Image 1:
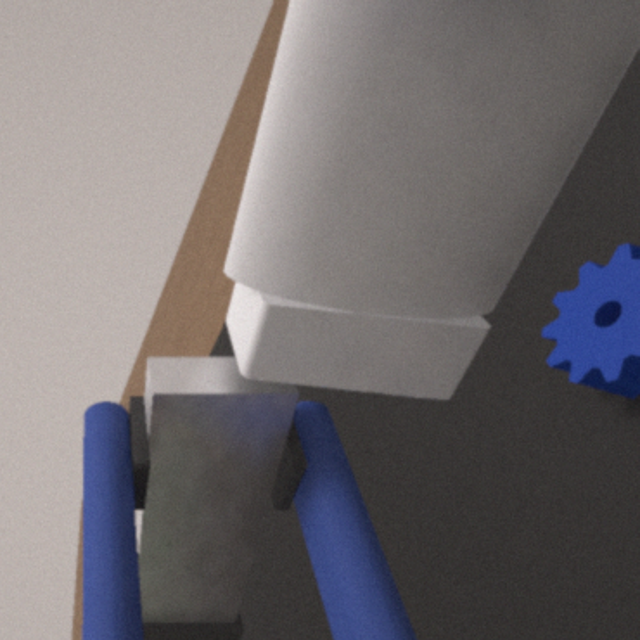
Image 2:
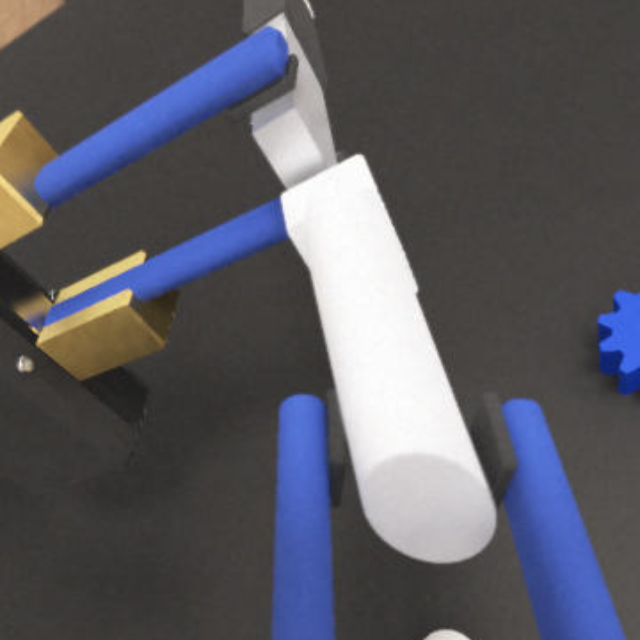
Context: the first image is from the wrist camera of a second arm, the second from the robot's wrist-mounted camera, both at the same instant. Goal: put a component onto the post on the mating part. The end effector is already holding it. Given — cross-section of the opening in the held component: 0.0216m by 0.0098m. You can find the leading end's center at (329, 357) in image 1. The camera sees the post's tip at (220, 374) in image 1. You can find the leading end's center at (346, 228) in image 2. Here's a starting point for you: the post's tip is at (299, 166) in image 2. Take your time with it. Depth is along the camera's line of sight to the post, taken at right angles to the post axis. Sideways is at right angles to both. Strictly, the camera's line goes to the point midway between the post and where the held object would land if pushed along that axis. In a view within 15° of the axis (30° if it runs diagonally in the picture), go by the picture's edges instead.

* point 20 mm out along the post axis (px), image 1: (241, 249)
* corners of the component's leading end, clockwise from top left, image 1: (224, 318), (404, 338), (452, 402), (241, 379)
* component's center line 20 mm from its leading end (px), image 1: (380, 228)
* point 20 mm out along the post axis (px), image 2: (306, 218)
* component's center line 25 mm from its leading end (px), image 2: (369, 305)
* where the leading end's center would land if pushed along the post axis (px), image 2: (345, 224)
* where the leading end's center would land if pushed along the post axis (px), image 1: (326, 366)

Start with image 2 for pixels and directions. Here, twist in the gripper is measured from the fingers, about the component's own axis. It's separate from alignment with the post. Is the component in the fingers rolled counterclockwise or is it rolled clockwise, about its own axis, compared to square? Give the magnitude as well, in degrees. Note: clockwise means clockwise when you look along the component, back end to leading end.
27.1 deg counterclockwise

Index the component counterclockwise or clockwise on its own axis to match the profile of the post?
counterclockwise

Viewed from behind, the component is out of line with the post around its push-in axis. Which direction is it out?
Clockwise

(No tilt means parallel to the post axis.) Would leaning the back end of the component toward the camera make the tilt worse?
No

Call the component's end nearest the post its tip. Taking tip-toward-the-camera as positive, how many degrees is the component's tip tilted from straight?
4.4 degrees

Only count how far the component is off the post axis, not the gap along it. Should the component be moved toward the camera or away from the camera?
toward the camera

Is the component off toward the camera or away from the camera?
away from the camera

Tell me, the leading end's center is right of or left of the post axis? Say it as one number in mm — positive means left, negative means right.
-7.6

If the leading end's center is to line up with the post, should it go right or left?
left

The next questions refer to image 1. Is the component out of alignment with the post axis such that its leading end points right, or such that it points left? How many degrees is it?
4.2 deg left

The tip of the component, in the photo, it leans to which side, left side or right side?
left

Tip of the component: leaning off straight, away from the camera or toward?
Toward

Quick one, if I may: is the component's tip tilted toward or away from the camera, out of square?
Toward
